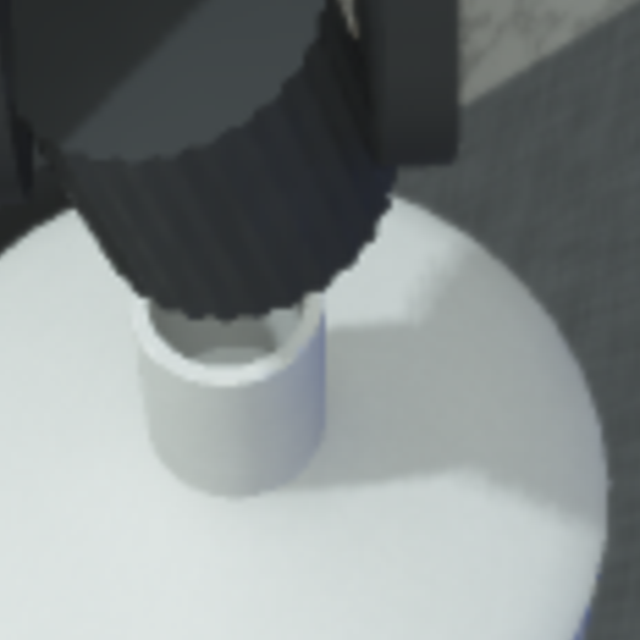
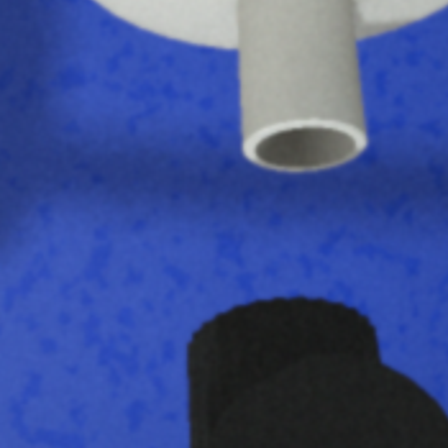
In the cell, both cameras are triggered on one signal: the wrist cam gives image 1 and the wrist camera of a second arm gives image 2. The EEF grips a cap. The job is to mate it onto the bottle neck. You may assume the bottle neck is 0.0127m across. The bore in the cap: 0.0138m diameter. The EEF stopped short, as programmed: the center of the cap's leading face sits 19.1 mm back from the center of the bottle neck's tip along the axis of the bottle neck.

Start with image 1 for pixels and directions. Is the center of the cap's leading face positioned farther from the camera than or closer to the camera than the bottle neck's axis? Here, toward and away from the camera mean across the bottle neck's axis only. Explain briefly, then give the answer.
Image 1: leading end at (244, 184), bottle neck at (225, 296)
Image 2: leading end at (282, 345), bottle neck at (305, 148)
Let g be the gap along the axis, d the offset away from image 1's camera, and s the offset to the right in image 1
s ≈ 1.6 mm
In image 1 it looks 6.3 mm out along the axis: 0.49 g + 0.87 d - 0.01 s = 6.3
In image 2 it looks 18.1 mm out along the axis: 0.92 g + 0.03 d + 0.39 s = 18.1
Solving: g = 19.1 mm, d = -3.5 mm
Answer: Closer
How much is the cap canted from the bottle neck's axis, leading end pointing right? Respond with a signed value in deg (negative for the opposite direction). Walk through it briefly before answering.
Leading end at (244, 184)
10 mm back along its center line: (195, 89)
If it were straight, that would be at (238, 86)
The difference has a component of 43.2 px left
At about 18.48 px/mm, that's 43.2 / 18.48 = 2.3 mm
Its tail end leans asin(2.3 / 10) = 13° that way, so its leading end points right
Answer: 13
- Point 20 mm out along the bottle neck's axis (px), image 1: (212, 127)
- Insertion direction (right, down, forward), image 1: [0.08, 0.54, 0.84]
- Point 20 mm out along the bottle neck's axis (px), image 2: (321, 348)
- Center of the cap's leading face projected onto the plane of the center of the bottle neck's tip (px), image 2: (270, 155)
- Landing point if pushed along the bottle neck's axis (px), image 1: (254, 342)
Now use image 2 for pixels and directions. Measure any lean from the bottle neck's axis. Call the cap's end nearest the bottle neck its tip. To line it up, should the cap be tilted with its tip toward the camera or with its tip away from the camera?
Tilt it 13° with its tip toward the camera.
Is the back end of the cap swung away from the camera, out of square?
No
